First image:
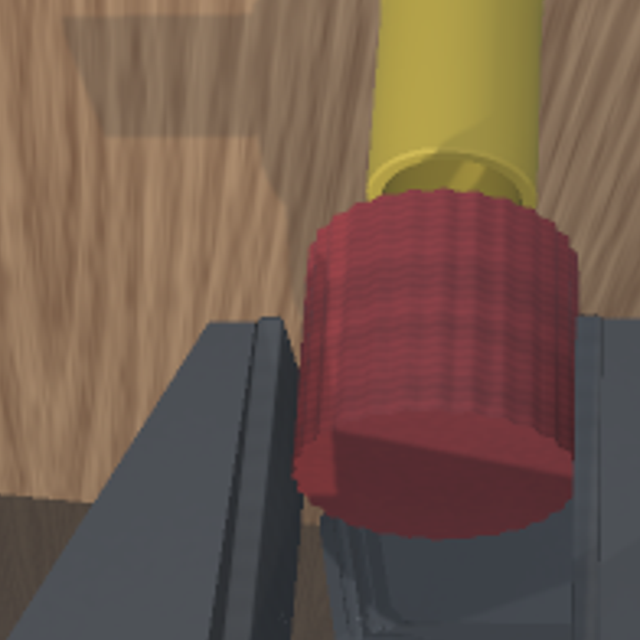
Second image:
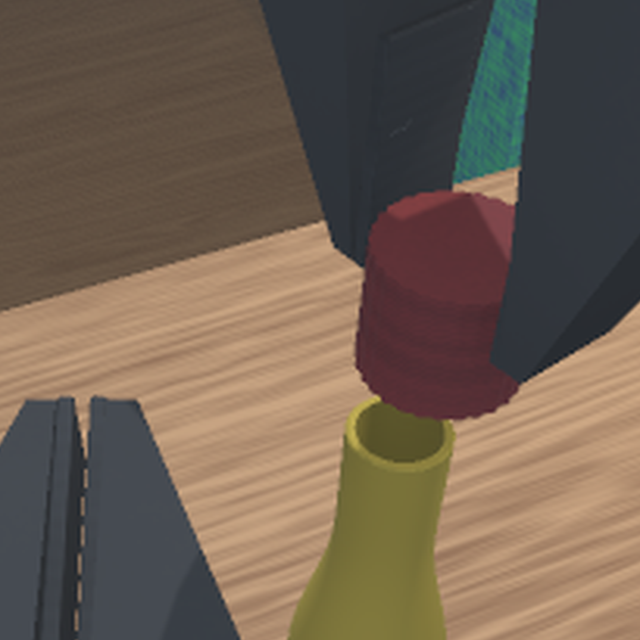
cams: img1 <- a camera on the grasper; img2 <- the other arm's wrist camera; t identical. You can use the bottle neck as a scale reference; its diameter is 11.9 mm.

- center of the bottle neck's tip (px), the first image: (451, 201)
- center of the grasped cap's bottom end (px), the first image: (443, 266)
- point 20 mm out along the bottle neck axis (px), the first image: (438, 456)
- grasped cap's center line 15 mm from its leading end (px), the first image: (437, 471)
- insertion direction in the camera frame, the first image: [0.02, -0.86, 0.51]
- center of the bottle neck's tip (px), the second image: (400, 430)
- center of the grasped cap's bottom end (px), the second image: (438, 360)
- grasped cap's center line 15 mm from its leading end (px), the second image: (460, 249)
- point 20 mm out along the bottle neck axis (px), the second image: (422, 288)
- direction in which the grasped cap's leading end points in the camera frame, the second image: [0.02, 0.69, 0.73]
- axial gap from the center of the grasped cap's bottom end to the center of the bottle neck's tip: 8.1 mm
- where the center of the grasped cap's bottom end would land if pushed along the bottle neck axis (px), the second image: (428, 414)
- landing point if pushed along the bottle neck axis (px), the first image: (448, 165)
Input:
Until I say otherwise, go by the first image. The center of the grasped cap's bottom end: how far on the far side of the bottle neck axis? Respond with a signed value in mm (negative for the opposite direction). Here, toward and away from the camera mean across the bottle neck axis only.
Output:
-4.1
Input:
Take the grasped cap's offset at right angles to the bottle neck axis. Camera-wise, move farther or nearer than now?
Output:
Farther
